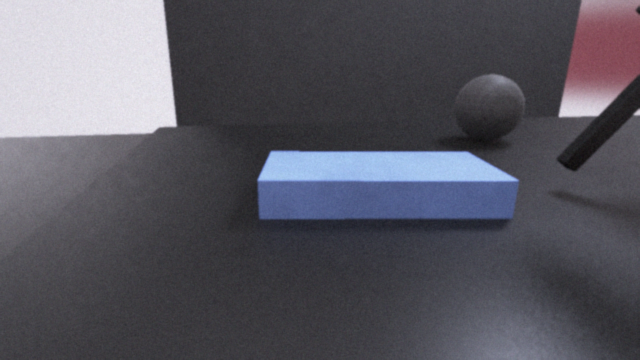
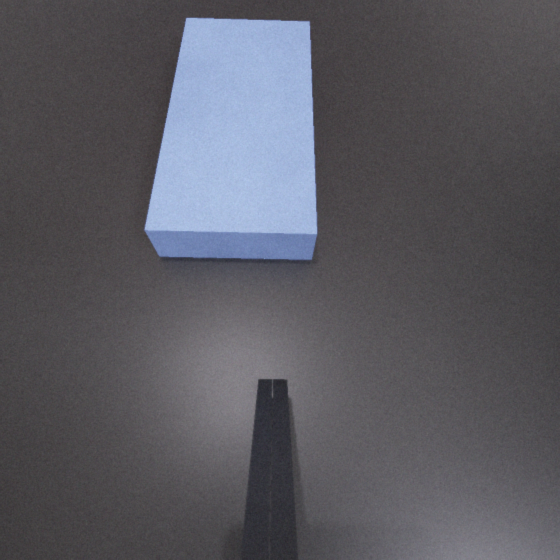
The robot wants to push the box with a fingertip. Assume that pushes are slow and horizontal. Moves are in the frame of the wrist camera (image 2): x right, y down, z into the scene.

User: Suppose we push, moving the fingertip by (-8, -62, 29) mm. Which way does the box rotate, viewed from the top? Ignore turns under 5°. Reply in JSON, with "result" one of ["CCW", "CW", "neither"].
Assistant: {"result": "neither"}

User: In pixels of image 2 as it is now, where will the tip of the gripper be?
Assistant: (254, 214)

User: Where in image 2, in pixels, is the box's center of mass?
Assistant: (242, 126)

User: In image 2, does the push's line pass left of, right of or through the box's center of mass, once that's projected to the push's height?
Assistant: Through it
